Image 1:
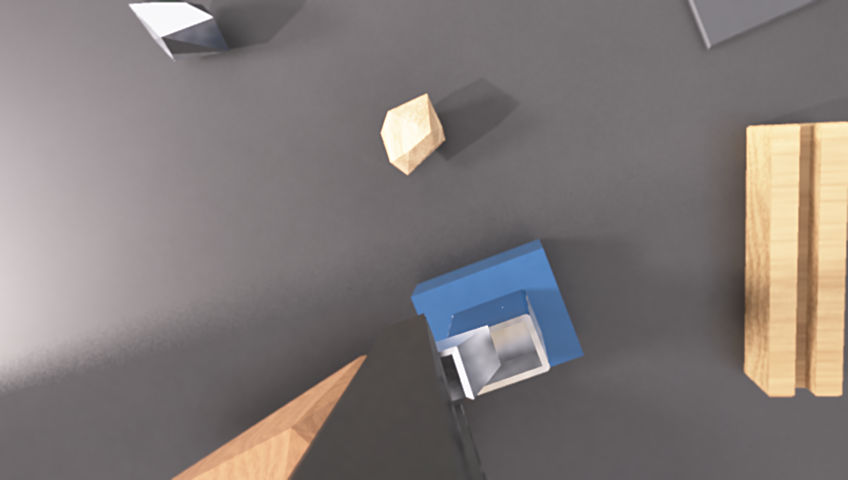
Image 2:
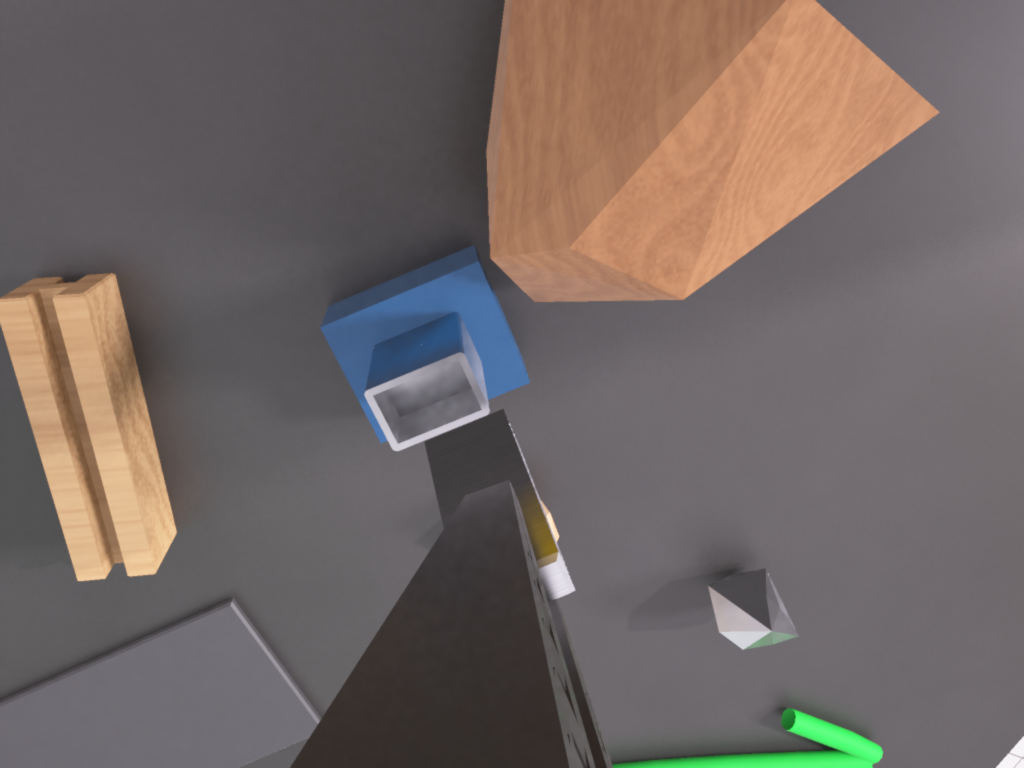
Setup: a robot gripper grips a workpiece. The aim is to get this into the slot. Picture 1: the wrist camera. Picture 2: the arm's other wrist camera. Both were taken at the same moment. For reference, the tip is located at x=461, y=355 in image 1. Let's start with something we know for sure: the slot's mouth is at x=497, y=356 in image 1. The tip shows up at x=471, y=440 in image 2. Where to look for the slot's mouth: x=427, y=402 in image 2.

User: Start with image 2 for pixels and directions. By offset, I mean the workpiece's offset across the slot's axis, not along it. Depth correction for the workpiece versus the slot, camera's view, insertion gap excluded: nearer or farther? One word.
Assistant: nearer
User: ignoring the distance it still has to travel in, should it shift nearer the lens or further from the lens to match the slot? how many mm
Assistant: nearer the lens, 3.2 mm
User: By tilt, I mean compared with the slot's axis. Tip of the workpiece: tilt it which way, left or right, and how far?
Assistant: 7° to the right
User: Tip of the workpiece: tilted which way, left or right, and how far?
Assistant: 7° to the left
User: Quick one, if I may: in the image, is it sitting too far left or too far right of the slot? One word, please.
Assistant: right
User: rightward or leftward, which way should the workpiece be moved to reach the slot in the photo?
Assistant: leftward
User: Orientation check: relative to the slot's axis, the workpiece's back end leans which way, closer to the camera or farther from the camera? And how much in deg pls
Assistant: farther, 10°
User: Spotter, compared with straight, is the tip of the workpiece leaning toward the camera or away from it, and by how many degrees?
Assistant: Toward the camera, 10°
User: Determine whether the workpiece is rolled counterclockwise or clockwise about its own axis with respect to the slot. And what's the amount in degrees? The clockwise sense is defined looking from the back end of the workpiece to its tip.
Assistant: clockwise, 1°
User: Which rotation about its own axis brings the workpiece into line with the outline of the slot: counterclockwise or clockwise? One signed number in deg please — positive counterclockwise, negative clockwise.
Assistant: 1
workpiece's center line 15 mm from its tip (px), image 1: x=446, y=366
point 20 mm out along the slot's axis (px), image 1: x=497, y=390
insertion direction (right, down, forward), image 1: [0.10, -0.13, 0.99]
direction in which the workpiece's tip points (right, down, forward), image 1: [0.22, 0.04, 0.98]
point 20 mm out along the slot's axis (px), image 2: x=427, y=454
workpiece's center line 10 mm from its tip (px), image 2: x=482, y=476
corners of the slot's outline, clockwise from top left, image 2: x=372, y=395, x=459, y=360, x=481, y=409, x=397, y=444
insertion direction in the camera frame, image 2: [-0.10, -0.37, 0.92]
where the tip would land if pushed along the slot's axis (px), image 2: x=468, y=416
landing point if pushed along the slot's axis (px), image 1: x=463, y=341
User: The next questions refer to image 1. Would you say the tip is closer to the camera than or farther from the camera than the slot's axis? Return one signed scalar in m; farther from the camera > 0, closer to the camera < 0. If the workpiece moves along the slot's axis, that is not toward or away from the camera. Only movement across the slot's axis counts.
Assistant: -0.0026
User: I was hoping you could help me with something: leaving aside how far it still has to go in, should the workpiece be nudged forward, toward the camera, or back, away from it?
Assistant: back
